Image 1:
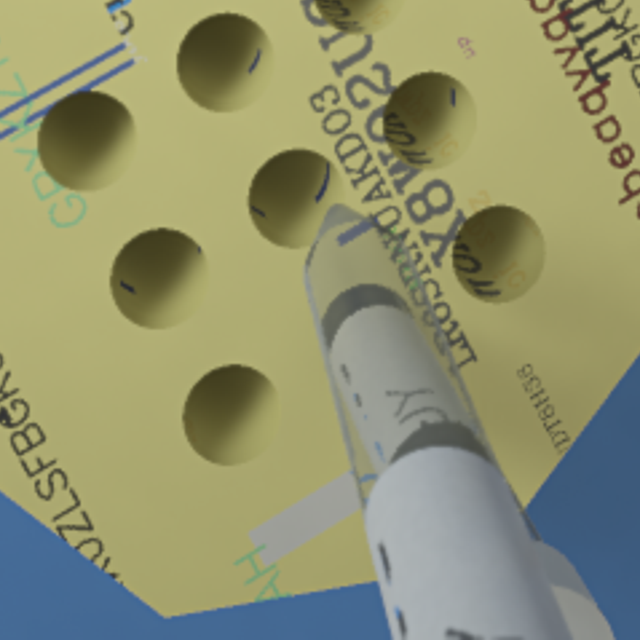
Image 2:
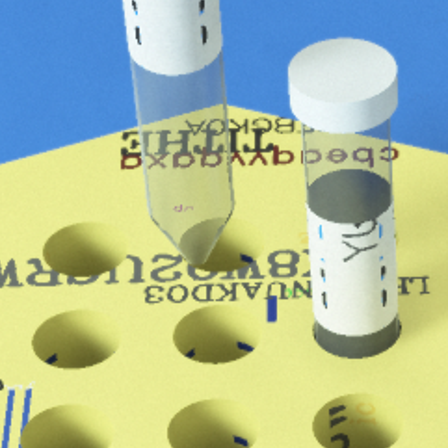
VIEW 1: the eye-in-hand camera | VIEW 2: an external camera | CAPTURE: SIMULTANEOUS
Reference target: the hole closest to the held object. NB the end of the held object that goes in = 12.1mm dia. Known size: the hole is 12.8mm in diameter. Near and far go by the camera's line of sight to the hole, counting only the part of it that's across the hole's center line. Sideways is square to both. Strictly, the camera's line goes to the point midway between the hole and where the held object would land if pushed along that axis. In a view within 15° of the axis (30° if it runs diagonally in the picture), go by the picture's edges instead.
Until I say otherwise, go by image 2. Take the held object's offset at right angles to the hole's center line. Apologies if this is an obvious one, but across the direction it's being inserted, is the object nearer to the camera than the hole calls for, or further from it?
further
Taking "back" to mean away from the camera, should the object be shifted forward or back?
forward
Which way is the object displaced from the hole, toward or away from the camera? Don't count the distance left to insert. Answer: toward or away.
away
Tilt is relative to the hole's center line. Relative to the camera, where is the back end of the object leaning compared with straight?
Toward the camera
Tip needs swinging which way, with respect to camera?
Toward the camera.
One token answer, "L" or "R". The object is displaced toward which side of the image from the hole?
L
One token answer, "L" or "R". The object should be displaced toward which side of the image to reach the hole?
R
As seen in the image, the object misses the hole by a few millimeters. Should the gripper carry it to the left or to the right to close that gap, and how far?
To the right, 1.9 mm
